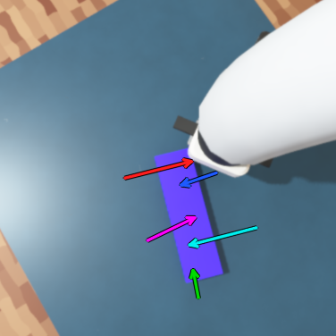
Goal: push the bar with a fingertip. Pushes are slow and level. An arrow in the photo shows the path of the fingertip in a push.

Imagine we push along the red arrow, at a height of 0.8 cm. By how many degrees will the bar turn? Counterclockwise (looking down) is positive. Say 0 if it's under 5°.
-35
